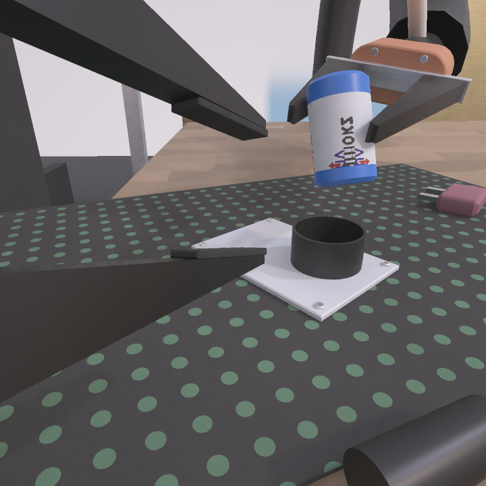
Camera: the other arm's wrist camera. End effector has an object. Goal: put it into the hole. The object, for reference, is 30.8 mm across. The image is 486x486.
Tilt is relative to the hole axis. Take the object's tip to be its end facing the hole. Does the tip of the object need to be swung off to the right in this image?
No.

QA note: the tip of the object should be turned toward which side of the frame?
Left

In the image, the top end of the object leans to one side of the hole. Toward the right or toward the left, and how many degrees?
Toward the left, 11°

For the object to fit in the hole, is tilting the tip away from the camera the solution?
Yes

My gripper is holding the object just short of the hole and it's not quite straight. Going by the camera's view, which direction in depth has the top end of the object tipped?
Away from the camera

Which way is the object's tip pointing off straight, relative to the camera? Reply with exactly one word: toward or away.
toward

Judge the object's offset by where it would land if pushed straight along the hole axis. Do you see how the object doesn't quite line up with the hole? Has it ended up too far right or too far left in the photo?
It's ended up too far right.

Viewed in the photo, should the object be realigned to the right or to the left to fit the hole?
Left
